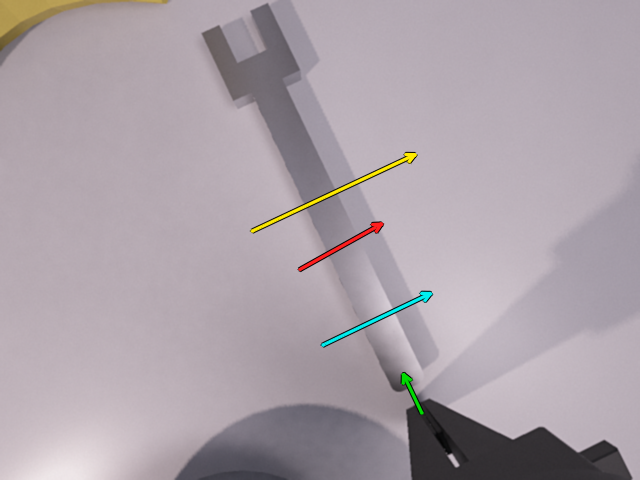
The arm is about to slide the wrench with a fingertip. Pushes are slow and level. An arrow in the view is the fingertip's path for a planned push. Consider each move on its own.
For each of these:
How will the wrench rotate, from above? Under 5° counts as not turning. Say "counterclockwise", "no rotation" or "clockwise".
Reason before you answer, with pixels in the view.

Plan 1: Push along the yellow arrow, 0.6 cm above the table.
Center of mass: [312, 182]
Path: [252, 231] to [414, 154]
Looking along the push, its line passes 1.0 cm right of the center of mass.
Pushing on the right turns it counterclockwise.
Answer: counterclockwise

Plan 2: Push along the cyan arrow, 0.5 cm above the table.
Center of mass: [312, 182]
Path: [322, 345] to [430, 293]
Looking along the push, its line passes 8.0 cm right of the center of mass.
Pushing on the right turns it counterclockwise.
Answer: counterclockwise

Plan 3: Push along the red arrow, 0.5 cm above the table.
Center of mass: [312, 182]
Path: [299, 269] to [381, 224]
Looking along the push, its line passes 3.7 cm right of the center of mass.
Pushing on the right turns it counterclockwise.
Answer: counterclockwise
